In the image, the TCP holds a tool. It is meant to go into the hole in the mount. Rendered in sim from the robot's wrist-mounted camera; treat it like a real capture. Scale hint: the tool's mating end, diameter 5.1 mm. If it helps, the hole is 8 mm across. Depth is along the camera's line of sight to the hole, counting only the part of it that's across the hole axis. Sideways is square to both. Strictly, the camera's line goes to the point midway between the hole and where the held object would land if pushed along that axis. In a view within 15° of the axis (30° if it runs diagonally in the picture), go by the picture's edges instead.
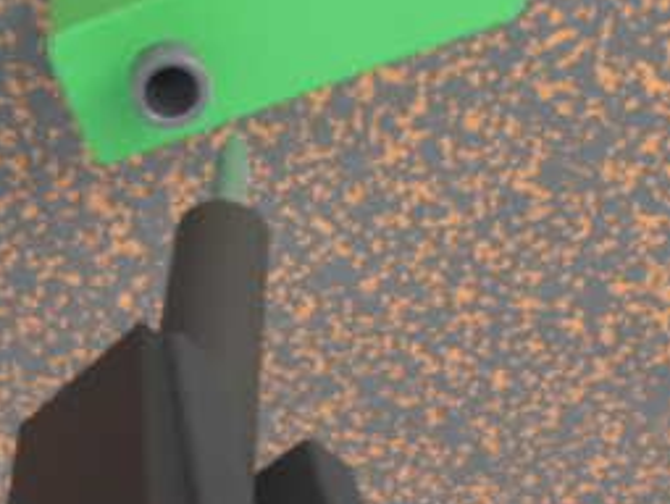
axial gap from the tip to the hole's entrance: 1.2 mm
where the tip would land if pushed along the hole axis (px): [233, 125]
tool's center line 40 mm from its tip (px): [210, 334]
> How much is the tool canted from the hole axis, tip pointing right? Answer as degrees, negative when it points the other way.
+15
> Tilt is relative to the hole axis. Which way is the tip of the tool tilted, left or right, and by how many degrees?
Right, 15 degrees
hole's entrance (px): [171, 93]
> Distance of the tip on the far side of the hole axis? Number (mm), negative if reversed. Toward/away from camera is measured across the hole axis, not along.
+7.8
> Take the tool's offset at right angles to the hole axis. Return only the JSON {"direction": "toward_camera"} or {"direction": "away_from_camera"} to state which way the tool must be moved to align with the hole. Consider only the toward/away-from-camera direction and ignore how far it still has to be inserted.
{"direction": "toward_camera"}
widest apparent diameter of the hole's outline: 57 px
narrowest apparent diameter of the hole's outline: 52 px
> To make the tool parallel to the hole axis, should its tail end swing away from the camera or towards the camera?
towards
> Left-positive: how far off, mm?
-7.0 mm
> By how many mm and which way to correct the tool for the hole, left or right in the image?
7.0 mm left
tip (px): [234, 128]
